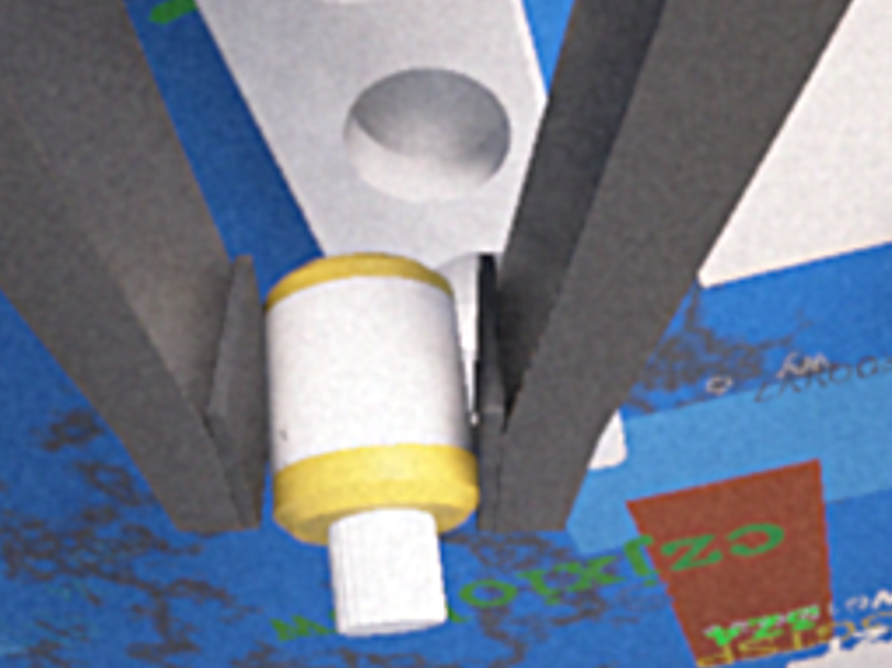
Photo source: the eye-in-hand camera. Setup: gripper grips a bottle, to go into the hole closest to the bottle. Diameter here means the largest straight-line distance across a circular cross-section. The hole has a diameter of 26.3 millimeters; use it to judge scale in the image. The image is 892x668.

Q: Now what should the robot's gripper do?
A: Tilt the bottle's tail end 8° left and 17° toward the camera, pivoting on its leading end. Move the bottle 8.8 mm right. Then slide it straight in.
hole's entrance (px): [427, 138]
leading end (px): [357, 292]
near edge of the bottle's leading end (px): [359, 252]
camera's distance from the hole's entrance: 15.0 cm
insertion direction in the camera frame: [-0.01, -0.82, 0.58]
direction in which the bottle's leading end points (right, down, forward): [-0.12, -0.94, 0.30]
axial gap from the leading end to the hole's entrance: 34.7 mm
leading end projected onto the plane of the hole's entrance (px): [370, 133]
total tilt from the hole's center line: 19°
